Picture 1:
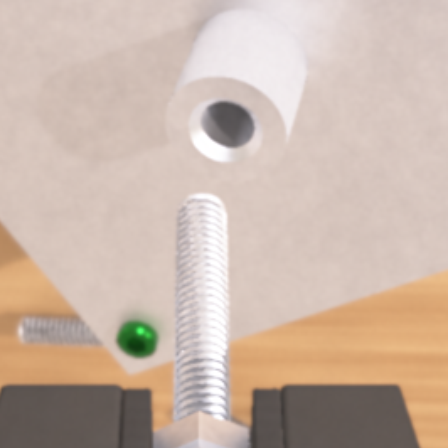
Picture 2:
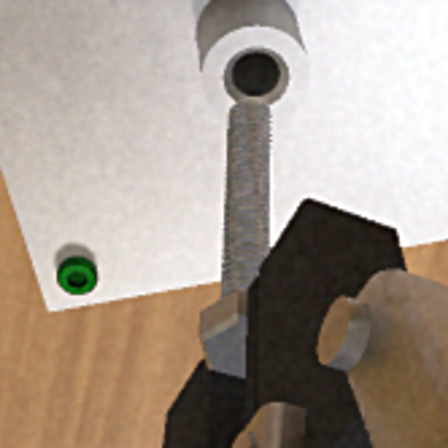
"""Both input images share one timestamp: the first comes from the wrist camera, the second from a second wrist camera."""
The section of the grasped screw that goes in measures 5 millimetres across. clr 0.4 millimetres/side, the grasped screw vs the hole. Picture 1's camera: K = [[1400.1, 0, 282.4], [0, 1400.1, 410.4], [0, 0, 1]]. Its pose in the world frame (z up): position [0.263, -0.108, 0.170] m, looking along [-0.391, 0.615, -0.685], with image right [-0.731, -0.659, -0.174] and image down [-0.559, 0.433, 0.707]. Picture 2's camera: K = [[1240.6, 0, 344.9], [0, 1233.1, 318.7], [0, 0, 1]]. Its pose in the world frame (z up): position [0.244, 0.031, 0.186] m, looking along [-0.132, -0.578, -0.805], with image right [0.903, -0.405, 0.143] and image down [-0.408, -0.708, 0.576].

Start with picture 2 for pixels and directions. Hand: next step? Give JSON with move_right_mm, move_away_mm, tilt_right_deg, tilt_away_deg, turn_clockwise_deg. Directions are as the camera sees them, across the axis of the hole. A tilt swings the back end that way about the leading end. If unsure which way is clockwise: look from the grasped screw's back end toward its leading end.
{"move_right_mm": 1.5, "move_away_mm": 1.0, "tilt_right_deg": 7, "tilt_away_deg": -10, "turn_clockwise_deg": 0}
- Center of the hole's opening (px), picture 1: (225, 130)
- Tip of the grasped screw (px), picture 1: (201, 212)
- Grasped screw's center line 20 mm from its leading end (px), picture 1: (201, 354)
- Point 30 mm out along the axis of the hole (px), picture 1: (156, 323)
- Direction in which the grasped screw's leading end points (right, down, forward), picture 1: [-0.04, -0.73, 0.69]
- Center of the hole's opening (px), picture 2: (256, 78)
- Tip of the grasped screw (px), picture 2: (250, 115)
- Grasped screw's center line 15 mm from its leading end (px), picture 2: (248, 206)
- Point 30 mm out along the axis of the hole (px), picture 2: (282, 206)
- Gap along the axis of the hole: 11.5 mm
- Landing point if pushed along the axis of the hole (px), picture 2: (242, 72)
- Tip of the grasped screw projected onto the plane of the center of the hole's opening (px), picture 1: (225, 145)
